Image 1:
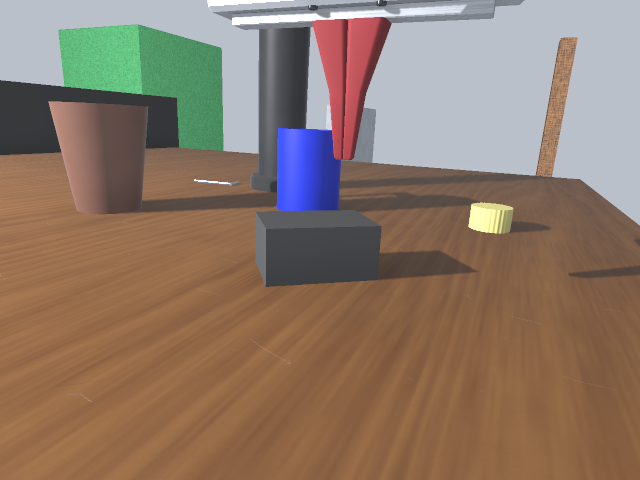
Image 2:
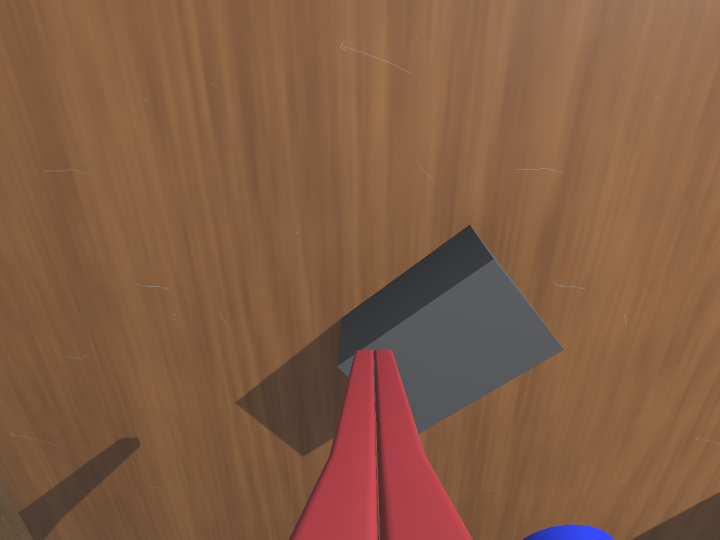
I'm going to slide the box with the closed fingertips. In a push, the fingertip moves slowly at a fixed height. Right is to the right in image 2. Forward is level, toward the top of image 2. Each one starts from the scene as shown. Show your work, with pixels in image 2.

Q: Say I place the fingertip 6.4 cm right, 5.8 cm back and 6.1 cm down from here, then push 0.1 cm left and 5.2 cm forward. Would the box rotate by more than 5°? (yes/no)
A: Center of mass: (441, 332)
Path: (509, 377) to (527, 276)
Looking along the push, its line passes 3.3 cm right of the center of mass.
Pushing on the right turns it counterclockwise.
Answer: yes

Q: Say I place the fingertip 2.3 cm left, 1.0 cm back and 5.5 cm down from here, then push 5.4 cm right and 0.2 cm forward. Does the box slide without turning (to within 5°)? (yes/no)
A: Center of mass: (441, 332)
Path: (313, 291) to (452, 286)
Looking along the push, its line passes 2.5 cm left of the center of mass.
Pushing on the left turns it clockwise.
Answer: no
